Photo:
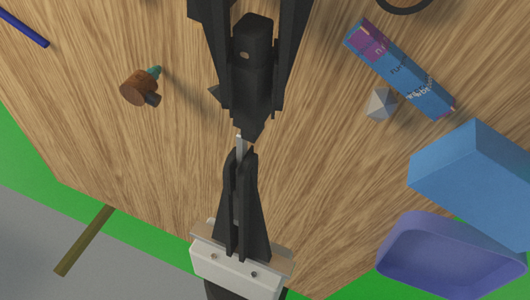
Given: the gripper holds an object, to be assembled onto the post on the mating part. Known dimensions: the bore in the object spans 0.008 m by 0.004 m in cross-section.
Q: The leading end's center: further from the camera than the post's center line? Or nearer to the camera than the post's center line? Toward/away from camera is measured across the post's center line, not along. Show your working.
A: Leading end at [252, 133], post at [242, 131]
Gap along the axis ≈ 1.0 mm
Pushed straight on, it lands at [252, 134]
Its miss has a component of 3.2 px nearer to the camera
Scale that way ≈ 1.42 px/mm
Offset = 3.2 / 1.42 = 2.3 mm
Final answer: nearer
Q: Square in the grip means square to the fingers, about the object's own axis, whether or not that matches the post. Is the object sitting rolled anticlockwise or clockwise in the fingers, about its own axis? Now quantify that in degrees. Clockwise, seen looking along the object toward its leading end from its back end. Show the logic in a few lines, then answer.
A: Across its leading end, its midline runs from [246, 130] to [259, 135]
Square in the fingers, that would run from [245, 132] to [260, 133]
So it's rolled about 26° clockwise
Final answer: 26° clockwise
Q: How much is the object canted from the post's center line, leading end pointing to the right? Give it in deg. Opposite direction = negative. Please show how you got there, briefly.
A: Leading end at [252, 133]
50 mm back along its center line: [253, 49]
If it were straight, that would be at [256, 37]
The difference has a component of 2.9 px to the left
At about 2.71 px/mm, that's 2.9 / 2.71 = 1.1 mm
Its back end leans asin(1.1 / 50) = 1° that way, so its leading end points to the right
Final answer: 1
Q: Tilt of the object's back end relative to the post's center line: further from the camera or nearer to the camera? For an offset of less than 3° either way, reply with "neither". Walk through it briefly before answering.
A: If it were straight, the object would be seen about 46° from end-on
It's seen about 37° from end-on
Its back end leans 46 - 37 = 9° nearer to the camera, so its leading end points further from the camera
Final answer: nearer
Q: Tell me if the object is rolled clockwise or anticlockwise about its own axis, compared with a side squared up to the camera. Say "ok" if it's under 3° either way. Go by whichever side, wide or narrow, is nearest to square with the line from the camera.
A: clockwise
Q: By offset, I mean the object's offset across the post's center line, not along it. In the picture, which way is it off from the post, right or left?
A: right
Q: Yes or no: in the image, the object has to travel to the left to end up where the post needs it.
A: Yes
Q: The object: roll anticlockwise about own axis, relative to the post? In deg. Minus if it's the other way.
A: -3
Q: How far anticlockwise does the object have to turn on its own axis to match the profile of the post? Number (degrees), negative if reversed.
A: 3
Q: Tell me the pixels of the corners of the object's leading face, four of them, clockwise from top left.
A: [251, 122], [264, 127], [254, 144], [240, 138]
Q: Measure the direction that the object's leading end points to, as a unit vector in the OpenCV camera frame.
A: [-0.03, 0.57, 0.82]
